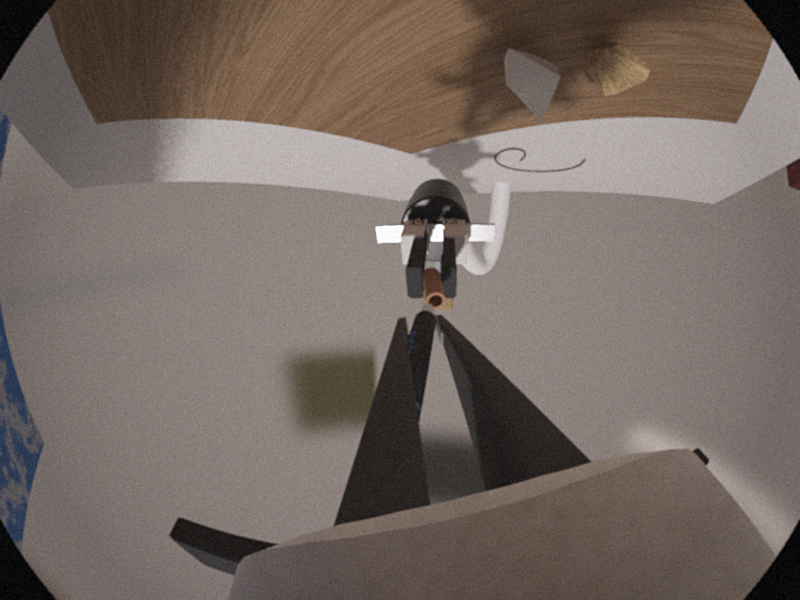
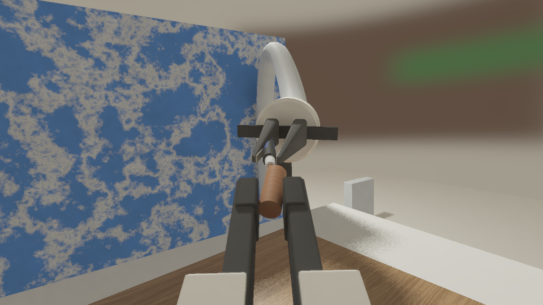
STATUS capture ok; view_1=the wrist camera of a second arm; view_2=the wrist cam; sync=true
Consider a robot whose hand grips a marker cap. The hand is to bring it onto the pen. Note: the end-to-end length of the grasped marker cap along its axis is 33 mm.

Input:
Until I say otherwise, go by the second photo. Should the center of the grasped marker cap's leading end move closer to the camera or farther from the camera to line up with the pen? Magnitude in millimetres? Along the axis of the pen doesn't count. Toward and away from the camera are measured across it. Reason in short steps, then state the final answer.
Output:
Leading end at (276, 173), pen at (270, 170)
Gap along the axis ≈ 10.4 mm
Pushed straight on, it lands at (275, 167)
Its miss has a component of 2.4 px closer to the camera
Scale that way ≈ 1.43 px/mm
Offset = 2.4 / 1.43 = 1.7 mm
So: 1.7 mm farther
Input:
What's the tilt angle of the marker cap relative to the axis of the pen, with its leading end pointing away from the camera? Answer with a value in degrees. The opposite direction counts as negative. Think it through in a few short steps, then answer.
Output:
Leading end at (276, 173)
30 mm back along its center line: (270, 205)
If it were straight, that would be at (279, 192)
The difference has a component of 13.3 px farther from the camera
At about 1.77 px/mm, that's 13.3 / 1.77 = 7.5 mm
Its tail end leans asin(7.5 / 30) = 14° that way, so its leading end points closer to the camera
So: -14
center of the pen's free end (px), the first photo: (429, 303)
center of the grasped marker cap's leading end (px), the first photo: (435, 301)
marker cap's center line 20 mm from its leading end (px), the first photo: (432, 284)
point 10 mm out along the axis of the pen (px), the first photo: (430, 298)
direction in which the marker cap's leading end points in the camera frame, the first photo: [0.00, 0.56, -0.83]
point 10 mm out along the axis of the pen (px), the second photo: (271, 175)
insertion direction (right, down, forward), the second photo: [-0.03, -0.25, 0.97]
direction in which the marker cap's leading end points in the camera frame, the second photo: [0.12, -0.50, 0.85]
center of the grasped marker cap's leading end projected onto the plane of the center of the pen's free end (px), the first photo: (434, 306)
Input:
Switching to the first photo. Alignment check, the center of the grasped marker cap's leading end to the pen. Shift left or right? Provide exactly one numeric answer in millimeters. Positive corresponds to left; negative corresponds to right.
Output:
3.5
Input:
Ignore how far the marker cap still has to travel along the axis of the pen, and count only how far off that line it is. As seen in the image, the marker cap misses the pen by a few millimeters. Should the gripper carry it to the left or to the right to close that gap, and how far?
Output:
To the left, 3.5 mm
